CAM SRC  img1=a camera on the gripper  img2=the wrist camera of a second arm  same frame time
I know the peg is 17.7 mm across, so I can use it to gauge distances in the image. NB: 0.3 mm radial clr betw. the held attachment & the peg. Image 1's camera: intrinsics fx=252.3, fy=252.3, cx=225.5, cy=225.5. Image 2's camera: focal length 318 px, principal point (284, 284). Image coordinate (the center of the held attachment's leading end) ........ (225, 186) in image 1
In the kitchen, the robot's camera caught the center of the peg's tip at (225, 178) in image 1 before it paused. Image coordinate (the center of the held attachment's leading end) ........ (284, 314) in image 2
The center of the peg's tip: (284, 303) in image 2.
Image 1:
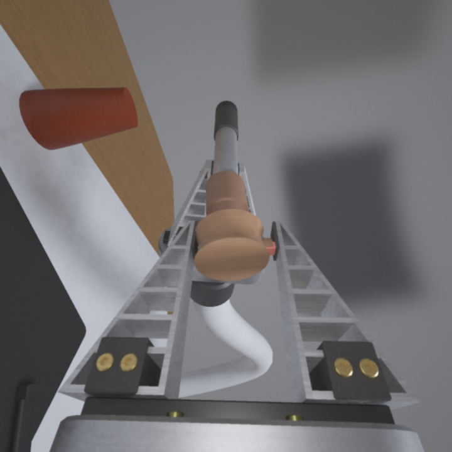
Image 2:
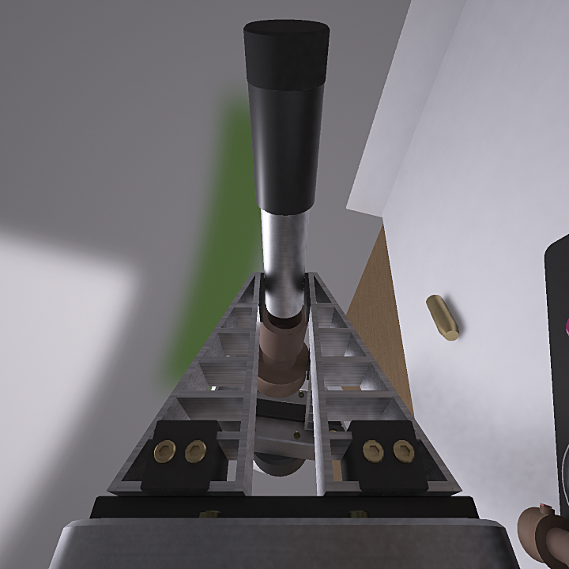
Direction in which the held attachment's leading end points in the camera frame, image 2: [0.08, -0.68, -0.73]
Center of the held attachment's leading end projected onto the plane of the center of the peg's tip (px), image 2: (284, 300)
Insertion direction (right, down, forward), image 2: [0.01, -0.69, -0.72]
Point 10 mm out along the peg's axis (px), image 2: (284, 316)
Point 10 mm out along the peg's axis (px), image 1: (225, 188)
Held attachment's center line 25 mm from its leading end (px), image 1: (227, 213)
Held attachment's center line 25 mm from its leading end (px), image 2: (281, 341)
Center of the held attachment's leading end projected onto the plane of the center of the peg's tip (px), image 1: (225, 176)
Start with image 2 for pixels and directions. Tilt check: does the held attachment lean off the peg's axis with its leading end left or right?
Right
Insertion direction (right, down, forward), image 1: [0.01, -0.74, 0.67]
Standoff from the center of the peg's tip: 11.0 mm
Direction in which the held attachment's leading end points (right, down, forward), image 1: [-0.06, -0.74, 0.67]
